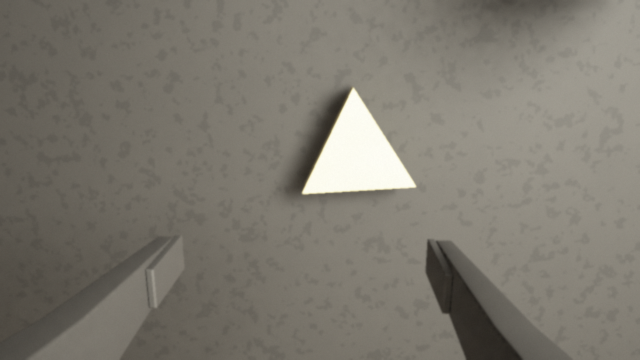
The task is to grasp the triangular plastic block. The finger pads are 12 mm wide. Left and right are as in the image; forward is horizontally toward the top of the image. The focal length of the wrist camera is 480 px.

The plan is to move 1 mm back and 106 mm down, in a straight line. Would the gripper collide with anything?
No.

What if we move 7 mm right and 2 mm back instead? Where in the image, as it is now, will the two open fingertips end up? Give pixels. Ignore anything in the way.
(204, 256) and (446, 260)

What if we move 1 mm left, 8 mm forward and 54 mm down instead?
(217, 186) and (403, 188)
